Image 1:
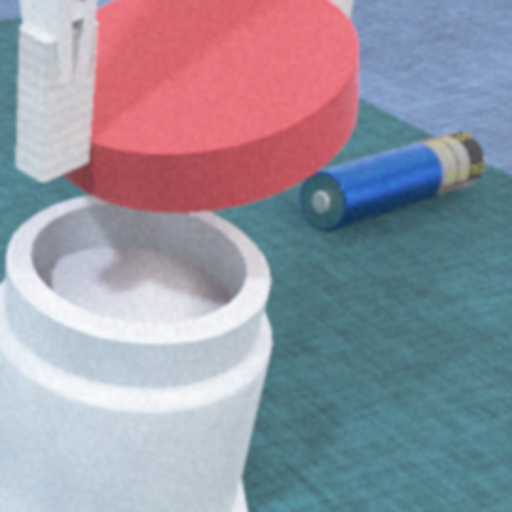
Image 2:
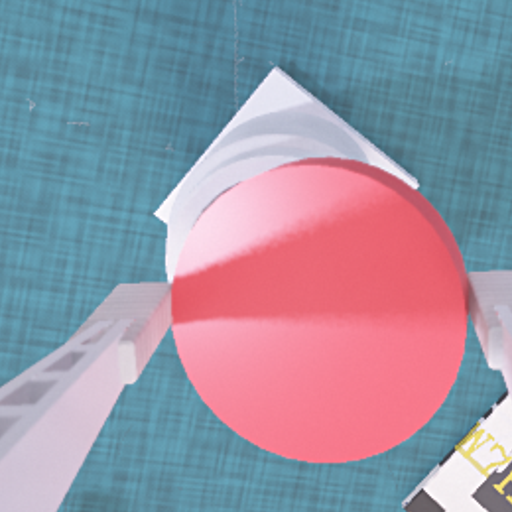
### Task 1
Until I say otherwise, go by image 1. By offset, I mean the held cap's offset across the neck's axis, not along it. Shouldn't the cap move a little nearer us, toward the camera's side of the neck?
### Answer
Yes
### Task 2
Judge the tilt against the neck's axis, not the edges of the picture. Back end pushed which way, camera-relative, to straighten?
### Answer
Away from the camera.
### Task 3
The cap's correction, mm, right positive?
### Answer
-7 mm
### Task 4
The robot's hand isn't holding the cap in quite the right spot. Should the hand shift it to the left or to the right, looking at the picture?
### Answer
It should shift it to the left.
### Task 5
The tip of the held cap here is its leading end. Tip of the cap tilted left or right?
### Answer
Right
